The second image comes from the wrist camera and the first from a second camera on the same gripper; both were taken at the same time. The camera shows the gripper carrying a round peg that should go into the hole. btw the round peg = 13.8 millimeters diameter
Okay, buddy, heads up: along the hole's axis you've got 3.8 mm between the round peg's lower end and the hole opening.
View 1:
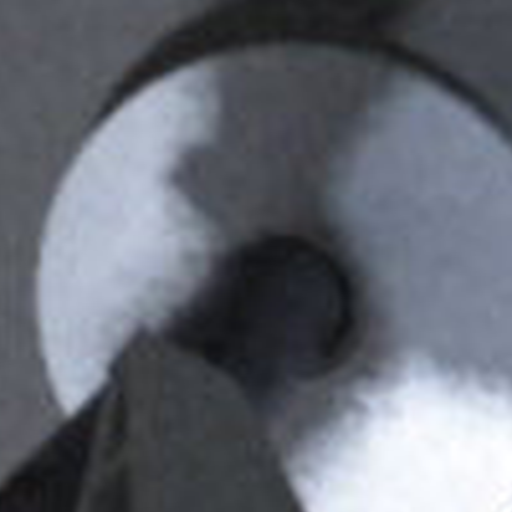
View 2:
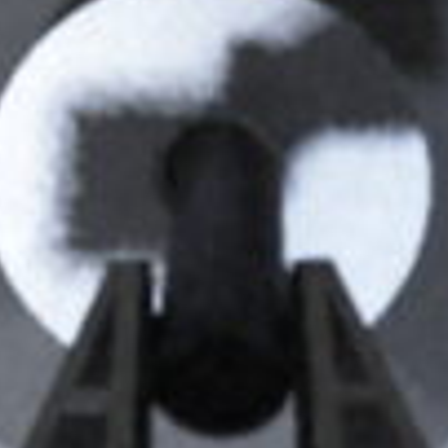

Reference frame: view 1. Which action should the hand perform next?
Swing the round peg's back end 3° up in the image, pivoting on its tip. Shift the round peg 1 mm left and 2 mm down in the image. Then push it straight in.
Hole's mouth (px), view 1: (284, 304)
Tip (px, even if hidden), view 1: (279, 299)
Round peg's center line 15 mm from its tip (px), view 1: (235, 353)
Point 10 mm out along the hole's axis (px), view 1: (255, 334)
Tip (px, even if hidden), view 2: (230, 177)
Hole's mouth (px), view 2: (216, 173)
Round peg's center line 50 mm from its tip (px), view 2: (221, 355)
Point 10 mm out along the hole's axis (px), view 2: (216, 197)
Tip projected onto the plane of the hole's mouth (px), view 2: (229, 169)
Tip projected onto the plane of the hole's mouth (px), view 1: (290, 289)
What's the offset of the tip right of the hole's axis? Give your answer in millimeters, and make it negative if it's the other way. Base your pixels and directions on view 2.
2
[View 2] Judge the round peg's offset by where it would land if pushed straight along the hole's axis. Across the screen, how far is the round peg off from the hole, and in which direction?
2 mm to the right
